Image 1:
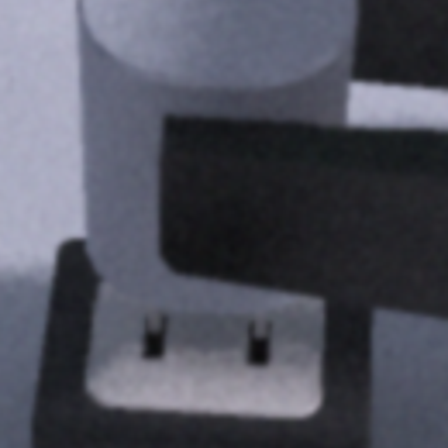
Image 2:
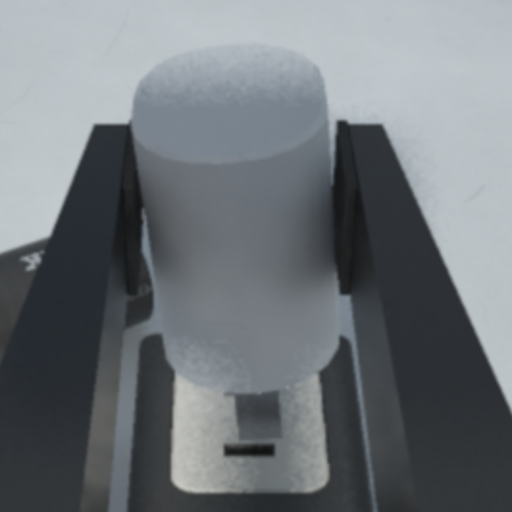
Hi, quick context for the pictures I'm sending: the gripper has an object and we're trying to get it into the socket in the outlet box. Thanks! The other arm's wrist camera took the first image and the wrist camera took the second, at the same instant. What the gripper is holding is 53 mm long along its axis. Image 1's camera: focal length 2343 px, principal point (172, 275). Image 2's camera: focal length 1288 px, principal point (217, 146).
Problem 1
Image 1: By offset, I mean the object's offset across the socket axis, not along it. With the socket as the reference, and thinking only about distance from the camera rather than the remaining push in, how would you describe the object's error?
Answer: Further from the camera than the target
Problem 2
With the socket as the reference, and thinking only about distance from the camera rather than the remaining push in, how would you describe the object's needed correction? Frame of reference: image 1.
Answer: Closer to the camera
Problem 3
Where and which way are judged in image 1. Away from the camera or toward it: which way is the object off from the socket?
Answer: away
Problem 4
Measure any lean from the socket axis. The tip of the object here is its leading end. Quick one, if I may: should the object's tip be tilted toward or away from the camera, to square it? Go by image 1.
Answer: Toward
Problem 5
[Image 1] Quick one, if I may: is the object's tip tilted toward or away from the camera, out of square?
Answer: Away
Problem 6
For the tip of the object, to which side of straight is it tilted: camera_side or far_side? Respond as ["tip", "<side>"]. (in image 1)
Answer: ["tip", "far_side"]
